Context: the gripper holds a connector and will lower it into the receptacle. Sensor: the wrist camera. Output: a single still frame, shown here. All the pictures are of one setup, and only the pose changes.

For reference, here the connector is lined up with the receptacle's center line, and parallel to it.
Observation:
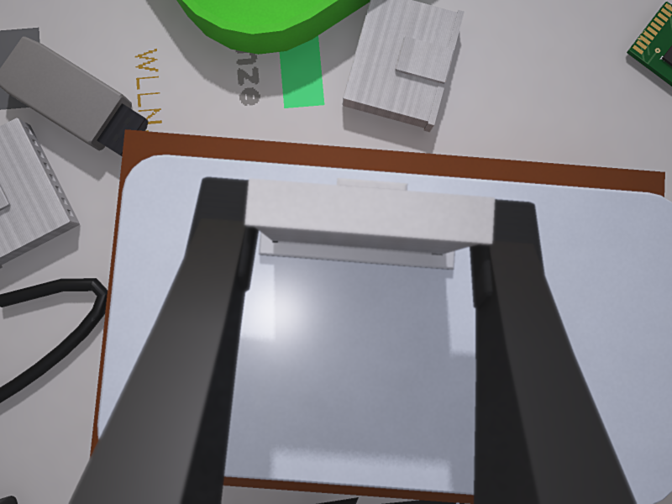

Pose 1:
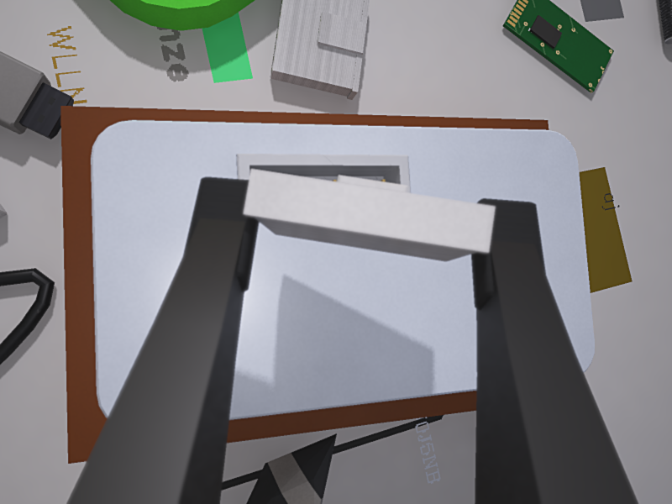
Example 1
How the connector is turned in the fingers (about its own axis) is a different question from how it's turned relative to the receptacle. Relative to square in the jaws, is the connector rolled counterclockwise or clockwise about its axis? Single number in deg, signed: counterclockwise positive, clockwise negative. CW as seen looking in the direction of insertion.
-5
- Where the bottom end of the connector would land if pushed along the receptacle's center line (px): (345, 239)
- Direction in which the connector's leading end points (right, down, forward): [0.02, 0.08, 1.00]

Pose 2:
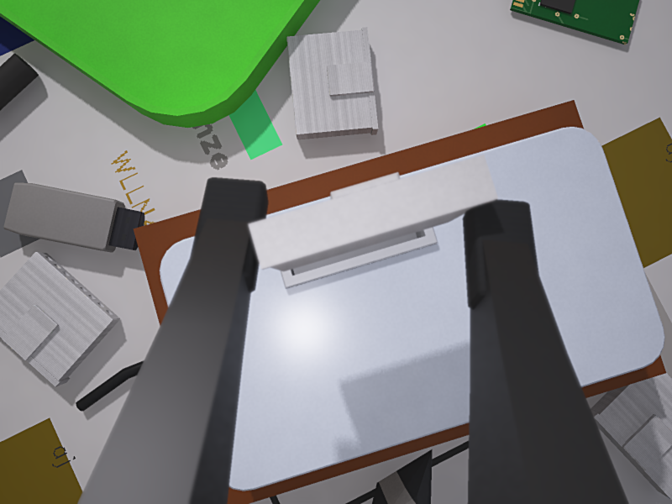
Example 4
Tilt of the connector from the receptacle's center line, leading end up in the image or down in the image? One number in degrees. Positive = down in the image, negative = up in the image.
0
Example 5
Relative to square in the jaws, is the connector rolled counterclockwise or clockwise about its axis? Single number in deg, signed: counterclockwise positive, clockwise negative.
21
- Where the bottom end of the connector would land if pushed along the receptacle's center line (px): (355, 242)
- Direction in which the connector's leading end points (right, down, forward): [-0.01, 0.07, 1.00]

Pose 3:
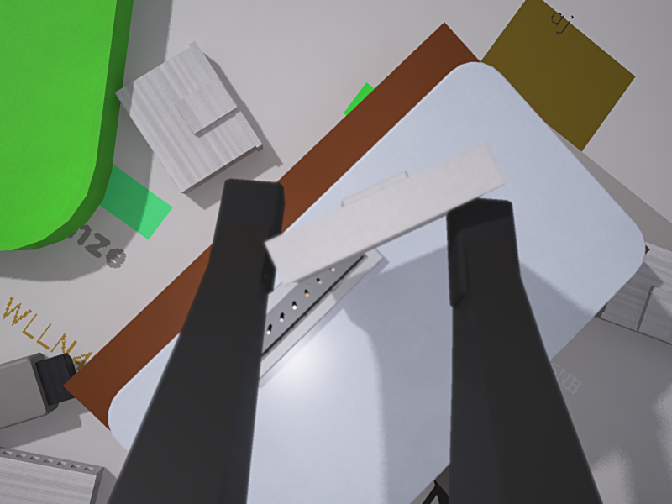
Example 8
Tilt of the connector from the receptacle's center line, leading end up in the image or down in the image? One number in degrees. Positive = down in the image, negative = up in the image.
5
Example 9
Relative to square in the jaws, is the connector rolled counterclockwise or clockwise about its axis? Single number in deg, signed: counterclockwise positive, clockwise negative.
29
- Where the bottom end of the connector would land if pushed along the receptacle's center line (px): (364, 233)
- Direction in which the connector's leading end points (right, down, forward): [-0.01, 0.07, 1.00]
